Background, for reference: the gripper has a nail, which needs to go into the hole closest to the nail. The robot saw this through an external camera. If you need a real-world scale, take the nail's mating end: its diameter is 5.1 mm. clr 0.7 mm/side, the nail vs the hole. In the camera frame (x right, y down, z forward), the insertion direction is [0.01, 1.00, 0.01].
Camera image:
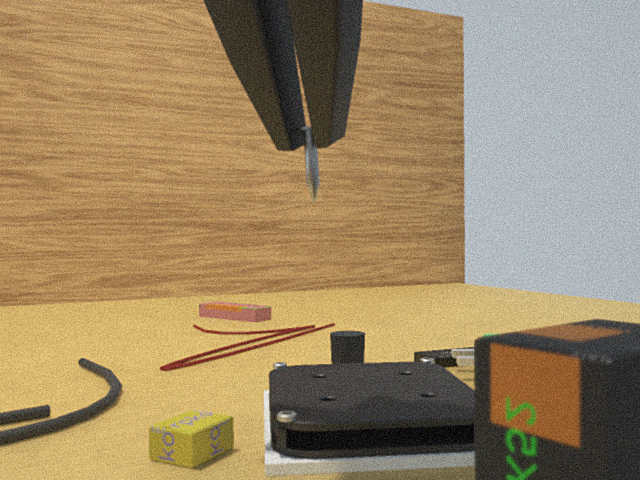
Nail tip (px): [314, 202]
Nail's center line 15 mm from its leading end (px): [311, 163]
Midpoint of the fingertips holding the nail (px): [311, 145]
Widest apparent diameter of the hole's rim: 17 px
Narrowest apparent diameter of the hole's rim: 4 px
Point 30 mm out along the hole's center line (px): [327, 321]
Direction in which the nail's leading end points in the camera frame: [0.06, 1.00, 0.05]
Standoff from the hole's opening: 75.6 mm
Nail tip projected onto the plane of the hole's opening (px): [315, 398]
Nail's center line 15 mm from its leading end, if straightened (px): [313, 163]
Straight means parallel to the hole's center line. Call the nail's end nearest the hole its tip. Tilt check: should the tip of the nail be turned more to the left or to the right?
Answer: left
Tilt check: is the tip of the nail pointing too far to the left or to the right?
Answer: right
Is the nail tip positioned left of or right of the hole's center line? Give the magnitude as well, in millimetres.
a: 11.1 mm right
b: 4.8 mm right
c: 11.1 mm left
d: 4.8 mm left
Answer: d
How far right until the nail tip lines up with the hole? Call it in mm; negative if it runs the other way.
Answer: 4.8
